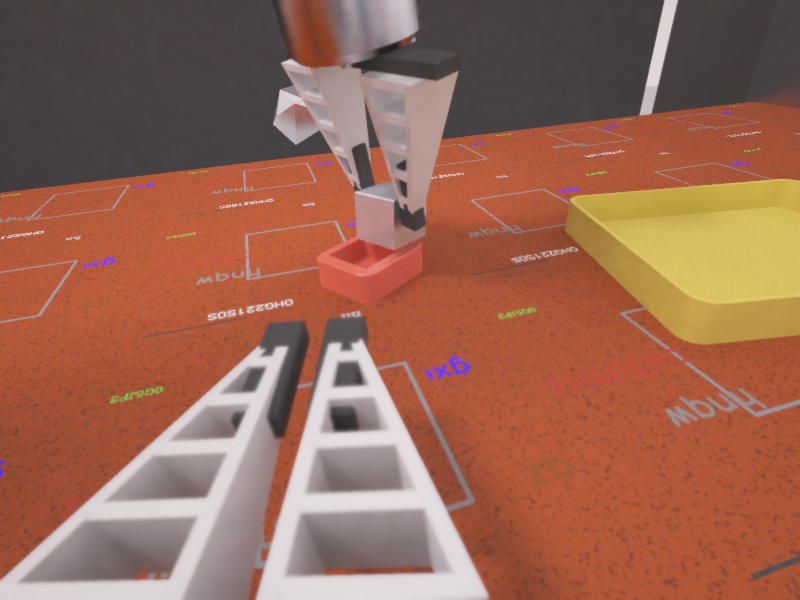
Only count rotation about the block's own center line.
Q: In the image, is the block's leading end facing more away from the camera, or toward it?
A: Away
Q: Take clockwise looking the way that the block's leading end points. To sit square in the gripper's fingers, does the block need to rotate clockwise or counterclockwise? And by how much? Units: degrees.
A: Clockwise, 12 degrees
